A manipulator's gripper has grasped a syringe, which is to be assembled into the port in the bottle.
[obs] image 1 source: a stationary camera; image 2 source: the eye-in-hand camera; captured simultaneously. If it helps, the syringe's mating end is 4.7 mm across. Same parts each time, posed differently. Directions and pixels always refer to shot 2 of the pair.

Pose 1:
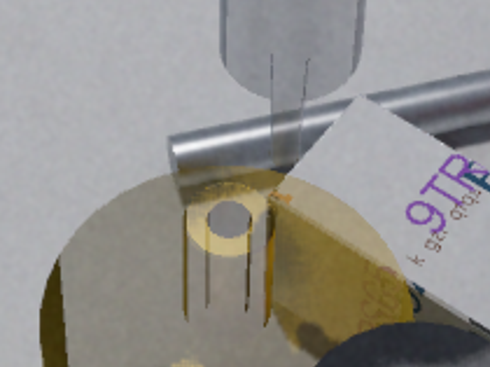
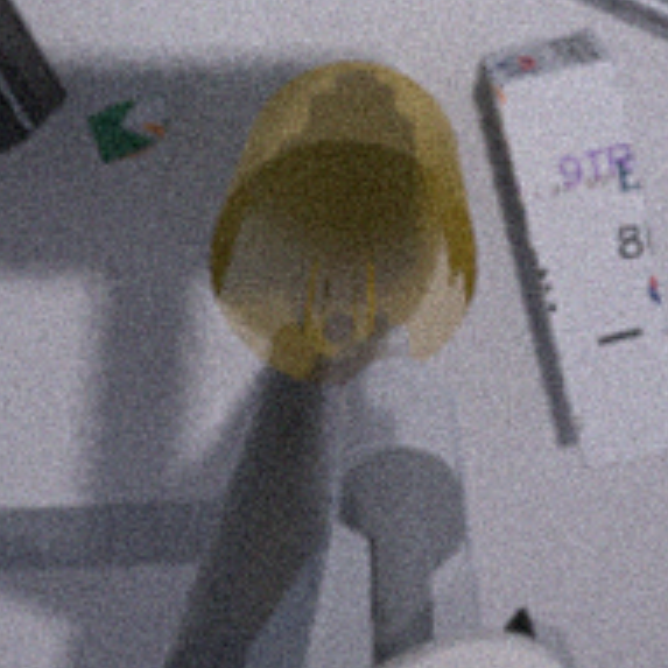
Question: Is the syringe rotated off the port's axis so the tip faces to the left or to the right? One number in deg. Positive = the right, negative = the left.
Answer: 0
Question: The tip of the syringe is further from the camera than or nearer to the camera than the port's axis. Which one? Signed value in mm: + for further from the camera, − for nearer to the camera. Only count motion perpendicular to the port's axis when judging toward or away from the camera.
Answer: -1

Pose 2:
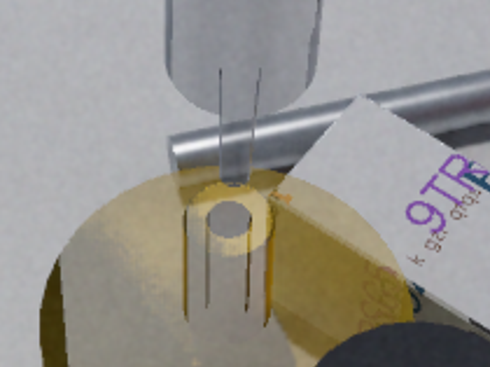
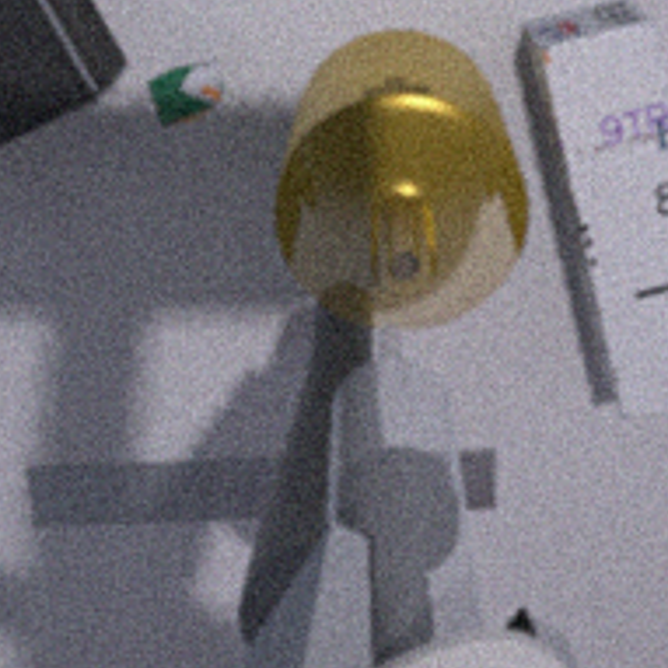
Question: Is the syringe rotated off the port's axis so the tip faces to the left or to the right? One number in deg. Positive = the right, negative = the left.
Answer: -1
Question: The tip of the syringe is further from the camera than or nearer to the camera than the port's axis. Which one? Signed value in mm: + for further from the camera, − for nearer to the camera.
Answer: +4

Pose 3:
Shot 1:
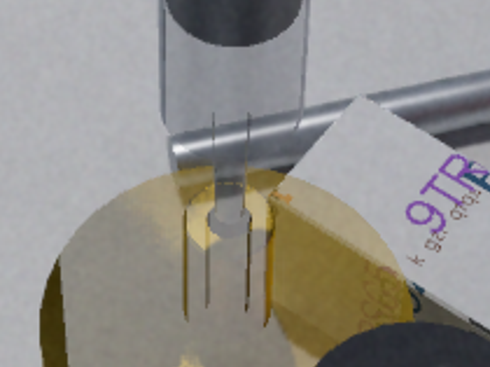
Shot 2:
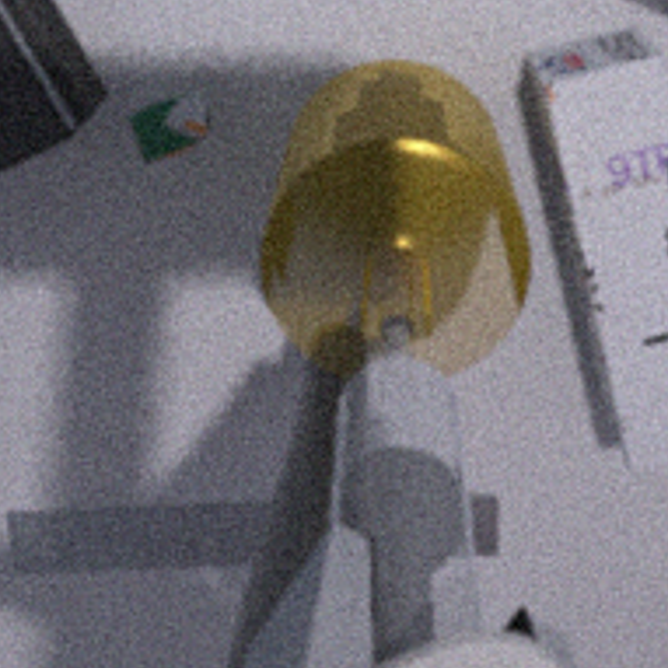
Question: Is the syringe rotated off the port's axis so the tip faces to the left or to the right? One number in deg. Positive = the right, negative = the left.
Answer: 0
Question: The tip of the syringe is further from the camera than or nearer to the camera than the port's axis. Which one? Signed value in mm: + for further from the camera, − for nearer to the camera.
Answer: 0
